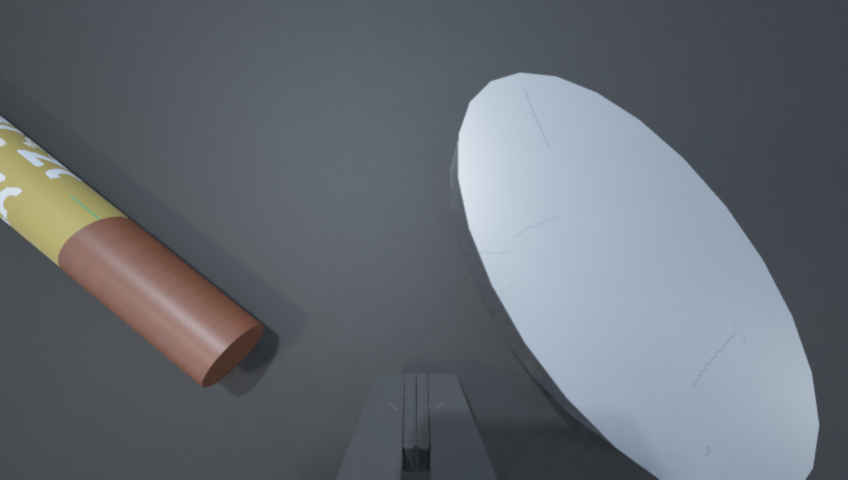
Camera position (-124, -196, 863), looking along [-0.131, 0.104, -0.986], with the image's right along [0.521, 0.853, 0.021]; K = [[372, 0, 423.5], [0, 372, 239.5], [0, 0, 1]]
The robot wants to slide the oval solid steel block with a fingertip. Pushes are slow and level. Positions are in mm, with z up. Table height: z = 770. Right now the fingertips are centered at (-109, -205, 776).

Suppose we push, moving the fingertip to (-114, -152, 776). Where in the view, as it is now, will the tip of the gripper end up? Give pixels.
(593, 244)

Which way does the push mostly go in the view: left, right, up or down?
right

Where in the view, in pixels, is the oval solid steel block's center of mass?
(603, 275)

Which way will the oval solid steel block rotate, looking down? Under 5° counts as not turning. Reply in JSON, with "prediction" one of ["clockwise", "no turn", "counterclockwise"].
{"prediction": "clockwise"}

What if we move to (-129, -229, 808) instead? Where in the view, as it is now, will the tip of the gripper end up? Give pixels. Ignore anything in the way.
(197, 400)
